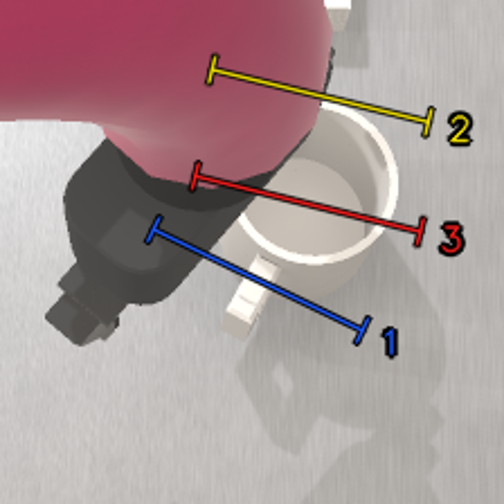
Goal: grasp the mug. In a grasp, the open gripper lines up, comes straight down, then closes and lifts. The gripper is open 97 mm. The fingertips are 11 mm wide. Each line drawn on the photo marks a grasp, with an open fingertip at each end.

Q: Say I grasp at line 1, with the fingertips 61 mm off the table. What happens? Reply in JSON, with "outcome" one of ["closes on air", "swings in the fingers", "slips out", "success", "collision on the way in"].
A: {"outcome": "success"}
